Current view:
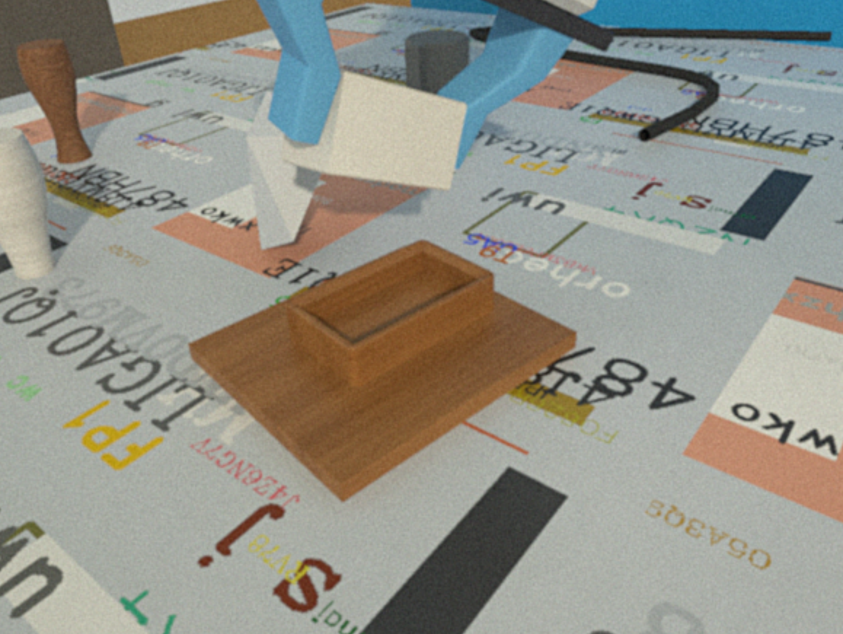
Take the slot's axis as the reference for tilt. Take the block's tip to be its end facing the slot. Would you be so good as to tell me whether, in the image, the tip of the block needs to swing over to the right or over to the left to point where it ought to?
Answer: It needs to swing 14.8° over to the right.
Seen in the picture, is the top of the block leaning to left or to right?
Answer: right
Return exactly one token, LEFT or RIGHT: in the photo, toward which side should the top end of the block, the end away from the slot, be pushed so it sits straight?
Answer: LEFT
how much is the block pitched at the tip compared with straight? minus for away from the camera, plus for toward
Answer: +19.3°
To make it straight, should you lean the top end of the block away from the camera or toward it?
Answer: toward
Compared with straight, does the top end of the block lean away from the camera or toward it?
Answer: away
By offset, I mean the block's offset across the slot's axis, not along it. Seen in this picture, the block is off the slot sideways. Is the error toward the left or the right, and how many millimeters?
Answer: Toward the left, 4.3 mm
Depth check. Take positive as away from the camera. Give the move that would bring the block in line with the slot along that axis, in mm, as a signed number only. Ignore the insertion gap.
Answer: -5.4
